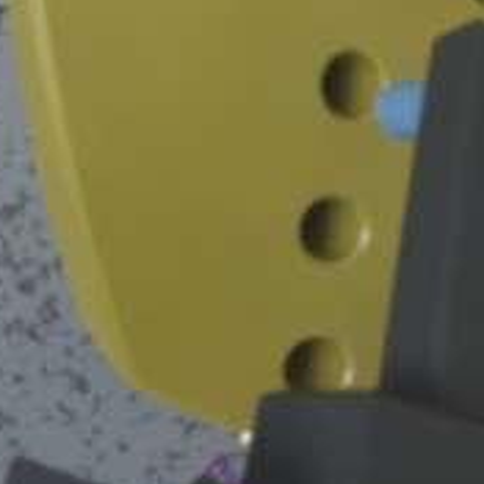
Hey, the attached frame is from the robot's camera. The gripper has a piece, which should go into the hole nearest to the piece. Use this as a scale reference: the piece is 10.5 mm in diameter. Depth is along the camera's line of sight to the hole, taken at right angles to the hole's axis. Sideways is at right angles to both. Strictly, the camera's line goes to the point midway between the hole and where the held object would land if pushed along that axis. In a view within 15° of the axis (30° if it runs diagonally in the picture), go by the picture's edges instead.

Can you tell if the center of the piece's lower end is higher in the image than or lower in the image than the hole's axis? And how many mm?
Lower, 3.1 mm
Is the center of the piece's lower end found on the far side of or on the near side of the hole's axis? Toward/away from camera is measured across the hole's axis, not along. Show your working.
Tip at (398, 110), hole at (354, 85)
Gap along the axis ≈ 8.2 mm
Pushed straight in, it lands at (373, 105)
Its miss has a component of 22.0 px to the far side
Scale that way ≈ 4.81 px/mm
Offset = 22.0 / 4.81 = 4.6 mm
Final answer: Far side
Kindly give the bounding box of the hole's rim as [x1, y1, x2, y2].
[323, 52, 384, 119]
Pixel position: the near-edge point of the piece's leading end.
(374, 106)
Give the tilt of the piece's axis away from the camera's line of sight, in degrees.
35 degrees
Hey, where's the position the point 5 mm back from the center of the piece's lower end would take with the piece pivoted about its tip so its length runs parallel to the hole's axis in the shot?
(414, 112)
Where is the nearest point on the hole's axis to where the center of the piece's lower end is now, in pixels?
(378, 89)
